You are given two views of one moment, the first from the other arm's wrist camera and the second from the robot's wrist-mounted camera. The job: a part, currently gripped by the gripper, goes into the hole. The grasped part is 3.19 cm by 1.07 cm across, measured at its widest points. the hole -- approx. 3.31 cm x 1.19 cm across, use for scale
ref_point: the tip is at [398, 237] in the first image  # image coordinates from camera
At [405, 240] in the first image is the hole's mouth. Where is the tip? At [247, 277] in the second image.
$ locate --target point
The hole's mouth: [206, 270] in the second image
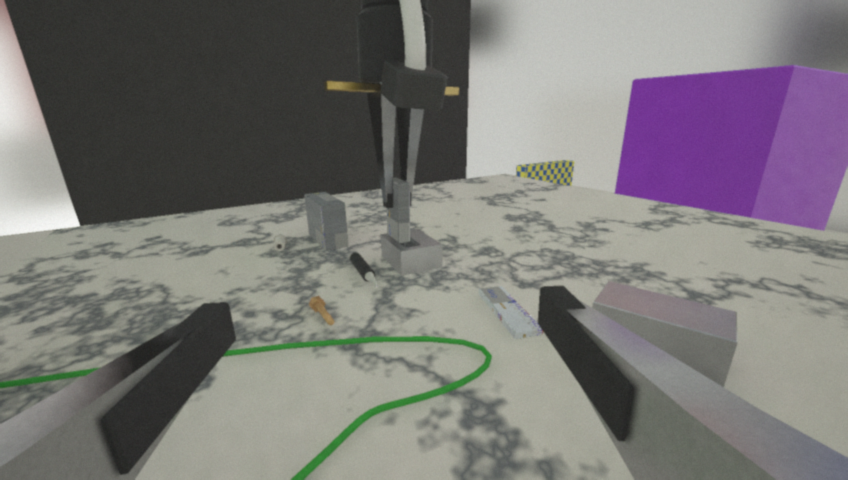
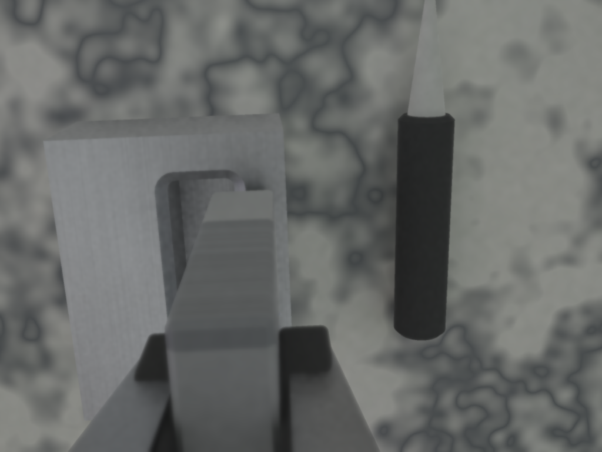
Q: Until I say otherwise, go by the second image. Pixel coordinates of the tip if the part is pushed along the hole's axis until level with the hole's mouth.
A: [248, 269]
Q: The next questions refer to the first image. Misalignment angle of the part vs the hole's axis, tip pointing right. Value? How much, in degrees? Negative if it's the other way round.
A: -1
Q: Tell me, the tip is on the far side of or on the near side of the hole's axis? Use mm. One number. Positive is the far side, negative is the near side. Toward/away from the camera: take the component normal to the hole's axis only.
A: -2.5
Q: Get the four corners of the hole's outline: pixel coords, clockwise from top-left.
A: [393, 236], [405, 234], [418, 244], [406, 246]
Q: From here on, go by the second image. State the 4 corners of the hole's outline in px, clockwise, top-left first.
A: [165, 183], [233, 180], [244, 349], [181, 353]
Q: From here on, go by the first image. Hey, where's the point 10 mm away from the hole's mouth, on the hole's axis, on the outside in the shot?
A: [405, 230]
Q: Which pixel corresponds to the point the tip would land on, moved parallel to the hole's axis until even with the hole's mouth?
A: [398, 241]
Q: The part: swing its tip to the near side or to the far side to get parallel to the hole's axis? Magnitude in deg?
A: 0°
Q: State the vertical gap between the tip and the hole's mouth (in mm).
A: 4.0
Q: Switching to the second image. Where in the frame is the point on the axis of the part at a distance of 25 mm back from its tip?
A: [241, 339]
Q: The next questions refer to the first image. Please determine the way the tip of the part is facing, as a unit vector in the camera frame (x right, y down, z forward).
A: [-0.01, 0.95, 0.32]
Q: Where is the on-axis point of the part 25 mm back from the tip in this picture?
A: [397, 211]
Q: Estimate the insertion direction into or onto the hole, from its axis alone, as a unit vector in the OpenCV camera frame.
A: [0.01, 0.95, 0.33]
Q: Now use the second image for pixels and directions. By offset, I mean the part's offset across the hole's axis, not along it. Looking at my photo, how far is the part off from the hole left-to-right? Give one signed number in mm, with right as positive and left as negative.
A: +7.5 mm
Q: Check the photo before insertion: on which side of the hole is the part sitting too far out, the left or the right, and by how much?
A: The right, 7.5 mm
